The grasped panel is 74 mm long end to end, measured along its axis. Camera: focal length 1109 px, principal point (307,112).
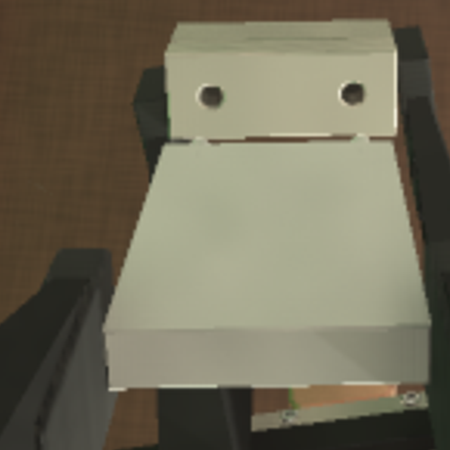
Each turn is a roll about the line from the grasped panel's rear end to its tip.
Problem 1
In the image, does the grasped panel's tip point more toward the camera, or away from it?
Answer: Away
